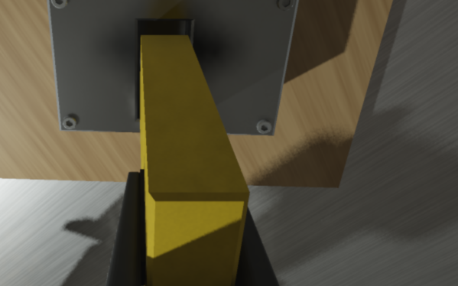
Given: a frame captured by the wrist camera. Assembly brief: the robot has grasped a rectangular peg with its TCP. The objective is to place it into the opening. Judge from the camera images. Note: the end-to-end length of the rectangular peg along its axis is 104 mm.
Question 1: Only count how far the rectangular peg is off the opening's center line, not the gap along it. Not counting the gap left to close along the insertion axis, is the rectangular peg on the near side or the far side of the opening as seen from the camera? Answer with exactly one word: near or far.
far
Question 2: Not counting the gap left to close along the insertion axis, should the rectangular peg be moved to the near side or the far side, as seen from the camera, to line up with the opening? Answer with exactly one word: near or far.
near
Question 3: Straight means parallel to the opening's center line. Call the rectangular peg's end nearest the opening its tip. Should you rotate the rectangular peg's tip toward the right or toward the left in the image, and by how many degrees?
Toward the right, 3°
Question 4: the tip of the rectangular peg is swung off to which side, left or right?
left
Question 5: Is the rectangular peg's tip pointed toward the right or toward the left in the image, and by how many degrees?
Toward the left, 3°
